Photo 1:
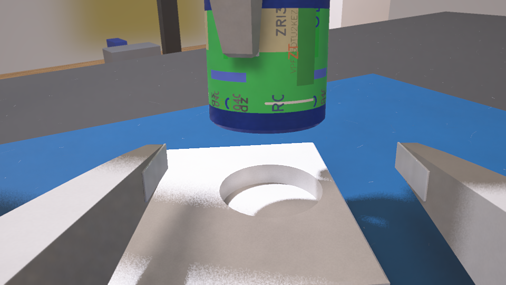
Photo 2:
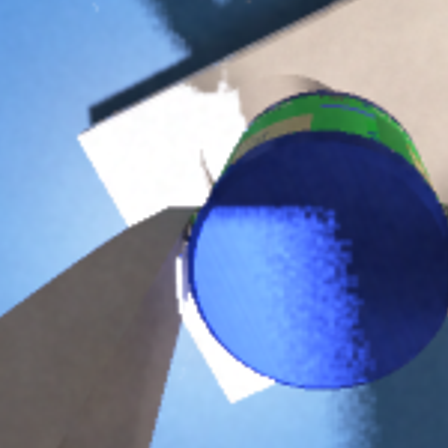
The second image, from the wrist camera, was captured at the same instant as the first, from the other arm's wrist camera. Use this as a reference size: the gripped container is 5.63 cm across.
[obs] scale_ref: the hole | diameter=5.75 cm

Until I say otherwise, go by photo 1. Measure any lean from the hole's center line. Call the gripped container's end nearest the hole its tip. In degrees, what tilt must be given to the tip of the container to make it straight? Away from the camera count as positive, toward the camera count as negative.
+7.1°
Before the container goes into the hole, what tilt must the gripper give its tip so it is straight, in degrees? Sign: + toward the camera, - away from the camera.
-7.1°
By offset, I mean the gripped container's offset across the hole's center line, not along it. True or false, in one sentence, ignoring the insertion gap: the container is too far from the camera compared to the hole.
False, it is not too far from the camera.
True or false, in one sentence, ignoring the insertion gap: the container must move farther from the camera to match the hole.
True, it must move farther from the camera.
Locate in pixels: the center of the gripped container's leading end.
(267, 119)
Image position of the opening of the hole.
(270, 187)
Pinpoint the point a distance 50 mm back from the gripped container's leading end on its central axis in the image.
(266, 12)
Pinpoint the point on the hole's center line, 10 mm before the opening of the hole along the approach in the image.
(270, 172)
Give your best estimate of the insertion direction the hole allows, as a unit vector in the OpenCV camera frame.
[0.02, 0.91, 0.41]
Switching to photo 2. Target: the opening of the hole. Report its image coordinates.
(283, 157)
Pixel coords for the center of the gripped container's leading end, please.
(323, 186)
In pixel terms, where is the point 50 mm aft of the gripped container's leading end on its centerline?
(320, 252)
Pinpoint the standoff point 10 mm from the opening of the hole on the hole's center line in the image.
(285, 164)
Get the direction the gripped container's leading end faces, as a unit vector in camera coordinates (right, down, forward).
[0.08, -0.32, 0.94]
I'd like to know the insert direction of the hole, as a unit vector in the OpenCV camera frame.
[-0.03, -0.28, 0.96]
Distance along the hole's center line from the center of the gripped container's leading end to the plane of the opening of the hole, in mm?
44.4 mm
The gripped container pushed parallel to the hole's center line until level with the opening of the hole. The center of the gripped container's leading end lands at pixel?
(310, 154)
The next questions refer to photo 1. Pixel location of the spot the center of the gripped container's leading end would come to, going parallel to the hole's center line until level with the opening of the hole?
(267, 196)
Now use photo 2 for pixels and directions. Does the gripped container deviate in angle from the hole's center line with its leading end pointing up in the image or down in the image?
up
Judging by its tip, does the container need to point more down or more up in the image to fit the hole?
down
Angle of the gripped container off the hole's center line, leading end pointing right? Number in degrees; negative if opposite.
6.7
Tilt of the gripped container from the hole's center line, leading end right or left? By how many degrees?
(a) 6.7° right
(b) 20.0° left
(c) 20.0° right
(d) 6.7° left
a
